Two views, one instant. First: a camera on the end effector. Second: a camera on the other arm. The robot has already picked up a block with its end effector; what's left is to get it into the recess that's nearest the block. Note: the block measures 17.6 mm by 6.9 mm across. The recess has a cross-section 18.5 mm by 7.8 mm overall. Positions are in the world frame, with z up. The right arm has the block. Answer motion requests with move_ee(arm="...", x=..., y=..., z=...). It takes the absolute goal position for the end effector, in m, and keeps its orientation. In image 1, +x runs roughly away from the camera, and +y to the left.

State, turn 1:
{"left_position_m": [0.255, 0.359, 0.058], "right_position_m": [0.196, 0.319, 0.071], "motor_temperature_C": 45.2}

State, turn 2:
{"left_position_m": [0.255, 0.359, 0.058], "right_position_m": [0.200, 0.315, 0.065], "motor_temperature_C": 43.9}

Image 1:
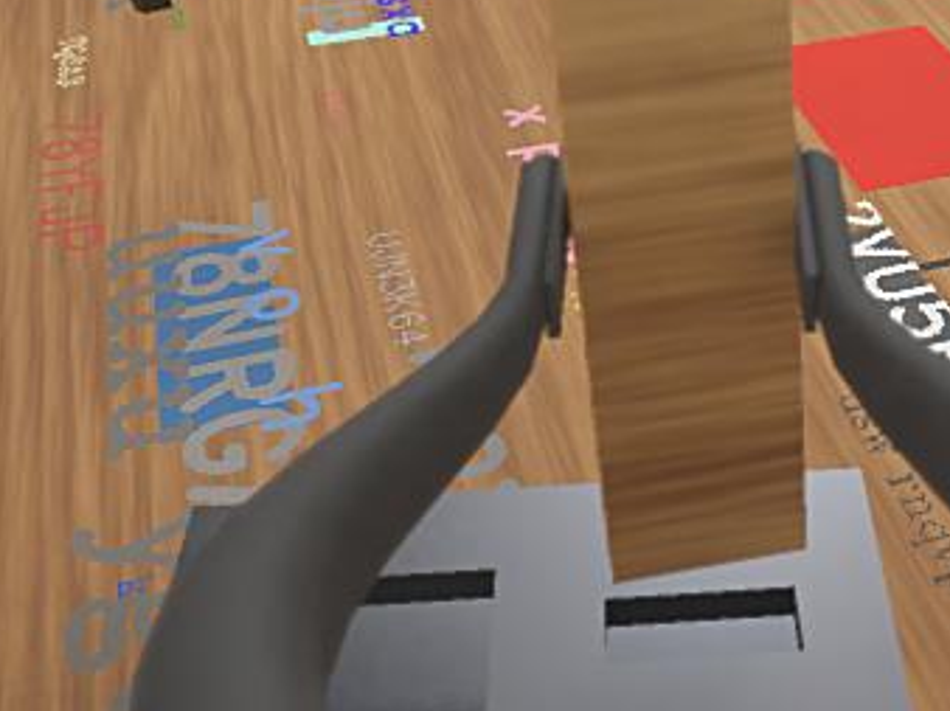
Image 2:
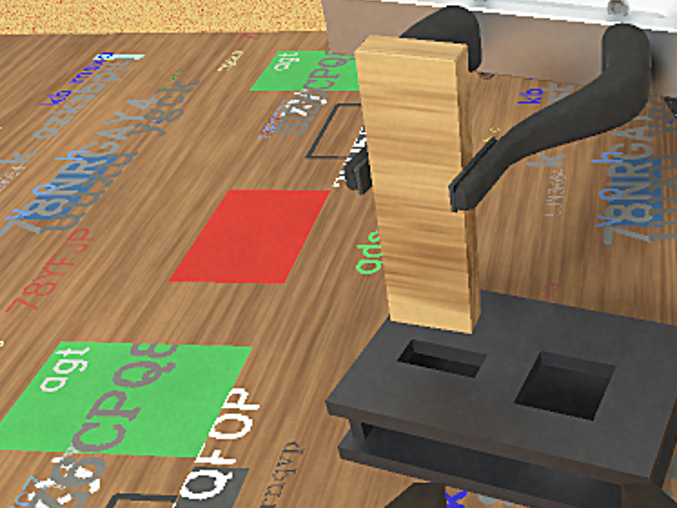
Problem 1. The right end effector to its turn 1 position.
move_ee(arm="right", x=0.196, y=0.319, z=0.071)
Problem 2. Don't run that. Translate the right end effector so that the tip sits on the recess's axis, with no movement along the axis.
move_ee(arm="right", x=0.200, y=0.315, z=0.065)
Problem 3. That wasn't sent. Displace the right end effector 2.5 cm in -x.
move_ee(arm="right", x=0.175, y=0.315, z=0.065)
